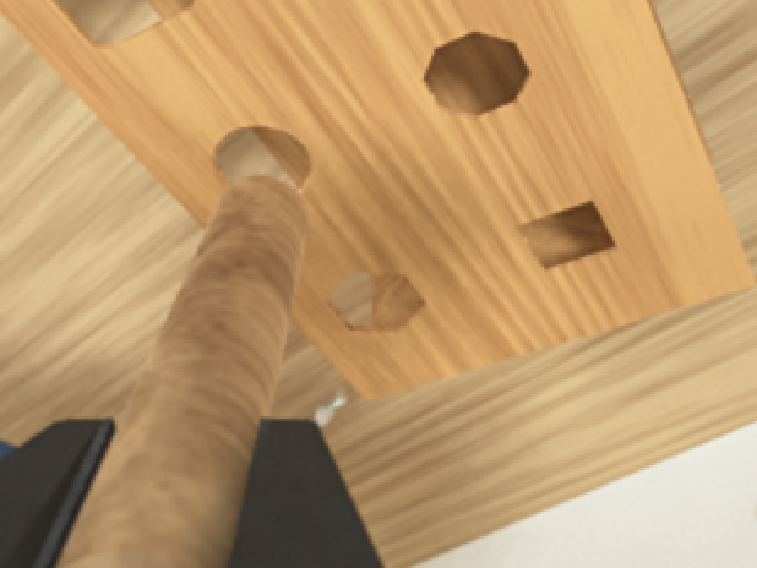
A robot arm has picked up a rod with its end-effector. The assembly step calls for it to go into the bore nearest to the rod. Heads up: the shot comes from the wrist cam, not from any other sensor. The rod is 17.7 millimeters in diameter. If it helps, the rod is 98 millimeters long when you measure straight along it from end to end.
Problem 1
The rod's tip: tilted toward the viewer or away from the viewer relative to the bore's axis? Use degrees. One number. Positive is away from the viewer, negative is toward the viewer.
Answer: 19

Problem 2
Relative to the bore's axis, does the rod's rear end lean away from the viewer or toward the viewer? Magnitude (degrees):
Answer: 19 degrees toward

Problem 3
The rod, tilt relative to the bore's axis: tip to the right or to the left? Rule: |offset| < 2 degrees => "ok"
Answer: right

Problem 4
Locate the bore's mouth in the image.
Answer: x=263, y=166

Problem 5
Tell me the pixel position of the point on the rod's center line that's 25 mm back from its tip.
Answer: x=244, y=276

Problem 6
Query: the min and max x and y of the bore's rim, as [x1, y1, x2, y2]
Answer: [215, 129, 310, 200]

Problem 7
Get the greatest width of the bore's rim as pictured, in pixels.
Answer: 95

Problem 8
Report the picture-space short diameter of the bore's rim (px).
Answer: 70

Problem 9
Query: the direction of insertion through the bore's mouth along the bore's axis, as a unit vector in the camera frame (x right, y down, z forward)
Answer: [0.01, -0.70, 0.72]

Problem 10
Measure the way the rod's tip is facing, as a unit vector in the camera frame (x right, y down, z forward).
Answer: [0.00, -0.42, 0.91]

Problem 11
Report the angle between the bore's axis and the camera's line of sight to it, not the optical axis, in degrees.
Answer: 42

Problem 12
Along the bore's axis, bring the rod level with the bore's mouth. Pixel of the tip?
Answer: x=272, y=162

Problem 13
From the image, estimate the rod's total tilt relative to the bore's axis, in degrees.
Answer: 20
